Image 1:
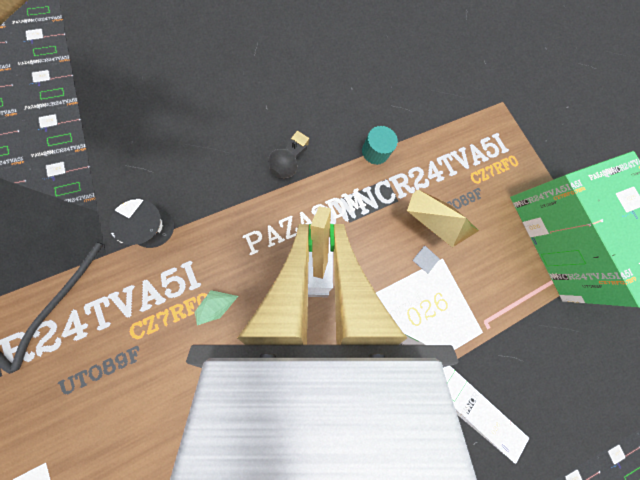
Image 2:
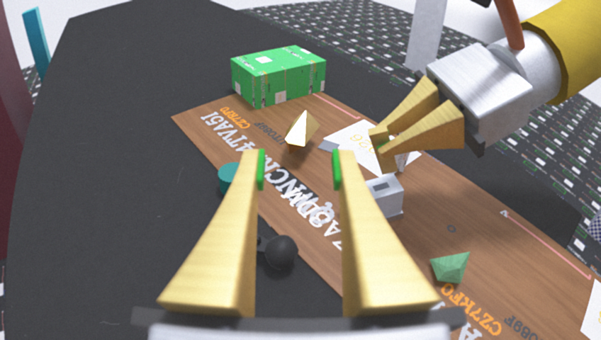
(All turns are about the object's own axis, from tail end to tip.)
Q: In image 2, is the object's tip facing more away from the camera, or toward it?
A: Away

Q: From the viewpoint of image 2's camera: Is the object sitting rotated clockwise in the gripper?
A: Yes
